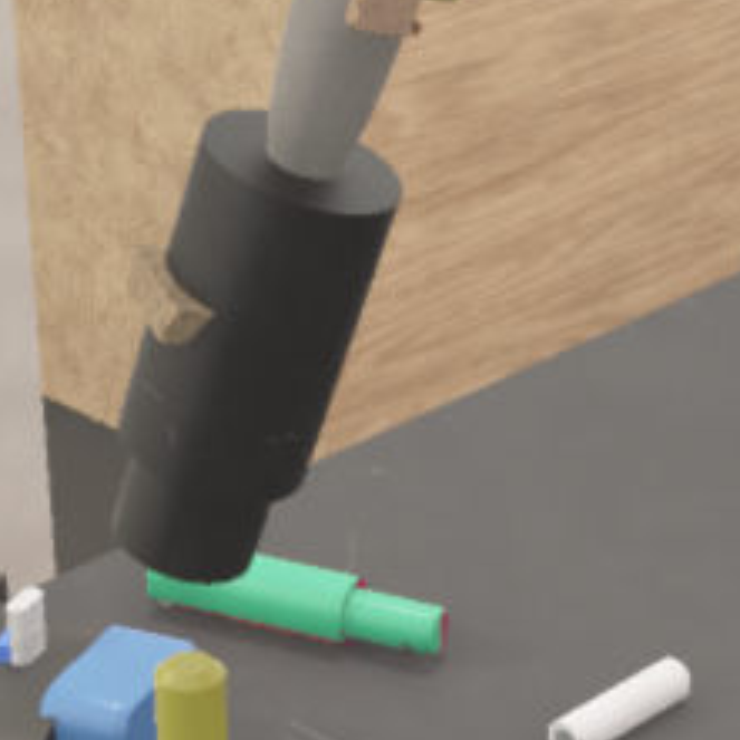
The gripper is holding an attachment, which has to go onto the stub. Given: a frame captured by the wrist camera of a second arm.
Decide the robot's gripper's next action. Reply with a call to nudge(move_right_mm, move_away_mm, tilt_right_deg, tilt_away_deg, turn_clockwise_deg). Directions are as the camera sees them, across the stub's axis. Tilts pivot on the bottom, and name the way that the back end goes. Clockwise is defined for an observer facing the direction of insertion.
nudge(0.2, 0.0, -17, 5, 0)
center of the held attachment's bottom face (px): x=181, y=543
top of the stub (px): x=189, y=662
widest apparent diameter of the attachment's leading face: 145 px
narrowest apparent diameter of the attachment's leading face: 75 px
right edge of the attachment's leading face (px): x=251, y=559
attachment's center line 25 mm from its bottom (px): x=250, y=325
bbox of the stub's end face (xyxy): [165, 650, 213, 674]
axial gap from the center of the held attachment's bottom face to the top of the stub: 13.7 mm
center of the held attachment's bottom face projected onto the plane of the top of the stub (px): x=187, y=662
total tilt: 17.8°
